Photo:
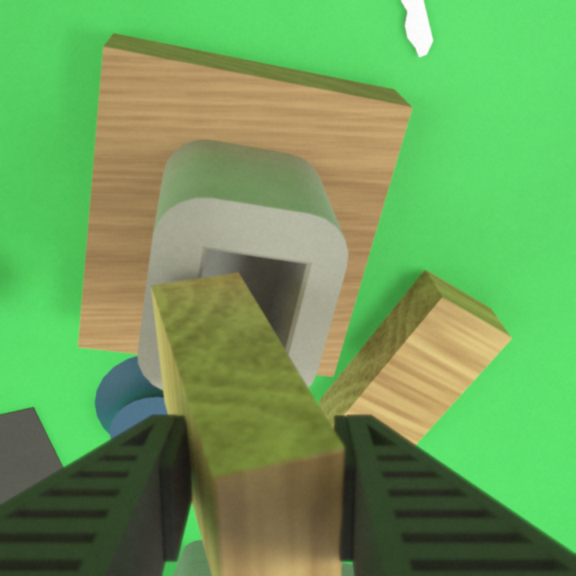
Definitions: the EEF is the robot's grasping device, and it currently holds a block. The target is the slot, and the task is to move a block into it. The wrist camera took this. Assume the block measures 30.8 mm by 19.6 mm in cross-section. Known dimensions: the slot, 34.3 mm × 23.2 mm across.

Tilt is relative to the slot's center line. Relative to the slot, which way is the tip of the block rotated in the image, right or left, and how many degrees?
Left, 12 degrees

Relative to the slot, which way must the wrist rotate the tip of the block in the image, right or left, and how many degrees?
Right, 12 degrees

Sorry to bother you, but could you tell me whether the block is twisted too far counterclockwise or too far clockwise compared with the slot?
Counterclockwise

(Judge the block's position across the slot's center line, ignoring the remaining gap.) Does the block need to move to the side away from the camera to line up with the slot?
No

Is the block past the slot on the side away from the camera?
Yes

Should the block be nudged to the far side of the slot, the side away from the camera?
No

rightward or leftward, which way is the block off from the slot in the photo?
leftward

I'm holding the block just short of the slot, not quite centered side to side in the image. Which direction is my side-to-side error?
Leftward.

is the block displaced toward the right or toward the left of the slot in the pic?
toward the left

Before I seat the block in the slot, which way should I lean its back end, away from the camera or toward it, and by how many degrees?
Away from the camera, by 3 degrees.
